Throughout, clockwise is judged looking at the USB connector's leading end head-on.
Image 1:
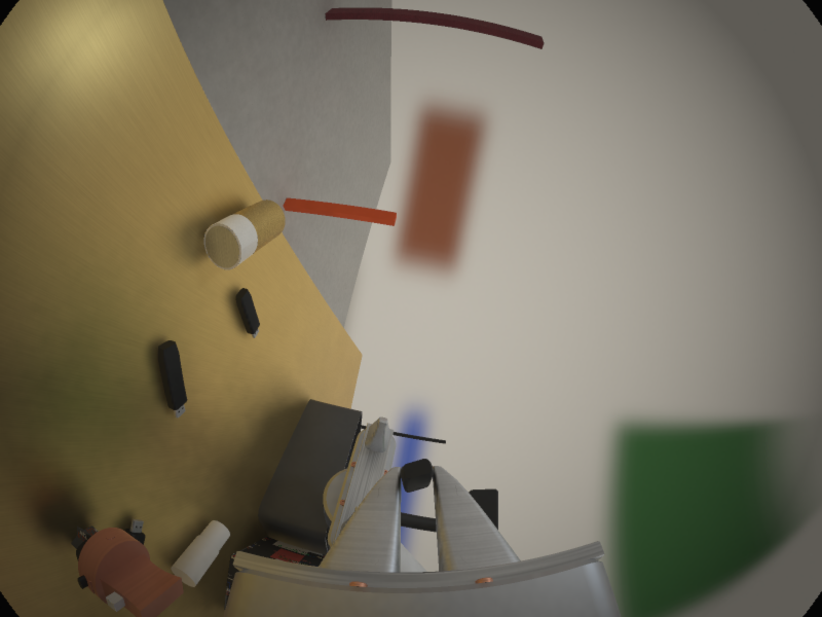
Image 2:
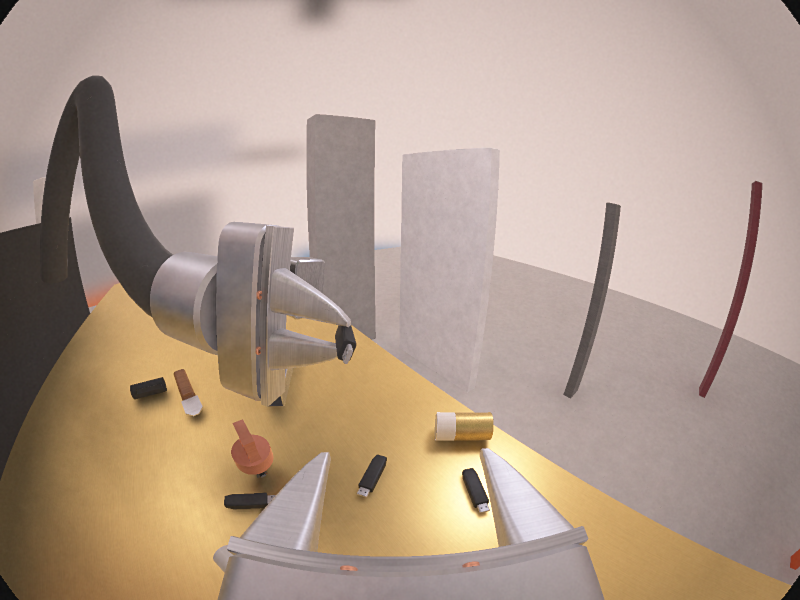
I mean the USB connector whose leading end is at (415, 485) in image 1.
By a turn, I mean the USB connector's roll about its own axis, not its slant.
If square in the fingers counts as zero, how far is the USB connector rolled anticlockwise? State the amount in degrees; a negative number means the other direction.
-16
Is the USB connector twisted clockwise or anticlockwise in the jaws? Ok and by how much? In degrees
Clockwise, 16 degrees
